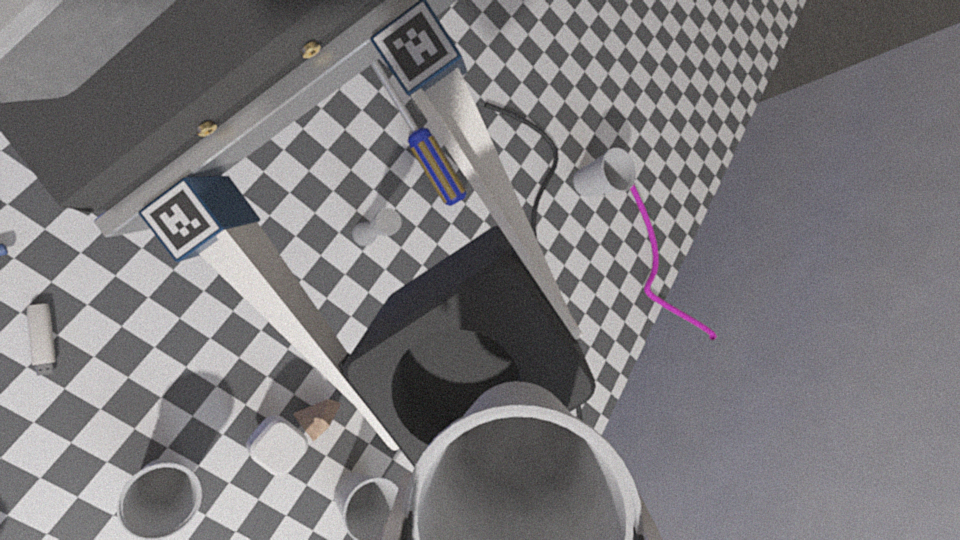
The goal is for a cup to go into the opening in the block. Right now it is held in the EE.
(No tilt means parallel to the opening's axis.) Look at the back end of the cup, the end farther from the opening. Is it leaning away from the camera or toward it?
Toward it
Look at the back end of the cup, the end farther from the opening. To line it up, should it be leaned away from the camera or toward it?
Away
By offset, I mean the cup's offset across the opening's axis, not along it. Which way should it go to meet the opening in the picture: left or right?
Left
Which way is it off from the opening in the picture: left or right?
Right
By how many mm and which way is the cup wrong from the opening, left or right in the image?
17.0 mm right
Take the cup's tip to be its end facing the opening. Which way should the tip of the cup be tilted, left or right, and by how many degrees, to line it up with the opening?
Left, 3 degrees
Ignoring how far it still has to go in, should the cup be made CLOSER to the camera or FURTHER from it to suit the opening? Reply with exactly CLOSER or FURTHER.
CLOSER
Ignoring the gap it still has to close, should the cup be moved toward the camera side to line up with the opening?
Yes
